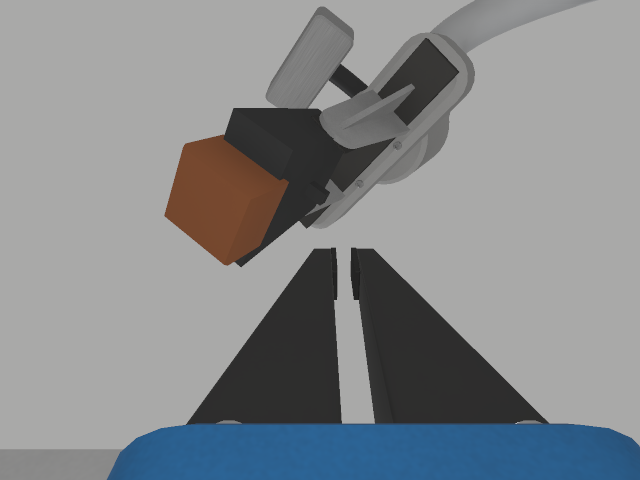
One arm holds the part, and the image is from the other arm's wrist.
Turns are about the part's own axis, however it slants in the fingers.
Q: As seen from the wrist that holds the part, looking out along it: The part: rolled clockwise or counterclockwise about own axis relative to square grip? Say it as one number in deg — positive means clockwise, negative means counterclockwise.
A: 14
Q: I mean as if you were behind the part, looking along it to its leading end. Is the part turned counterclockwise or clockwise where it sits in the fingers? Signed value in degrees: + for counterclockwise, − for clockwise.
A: -14
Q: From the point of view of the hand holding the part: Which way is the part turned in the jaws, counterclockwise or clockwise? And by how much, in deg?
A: clockwise, 14°
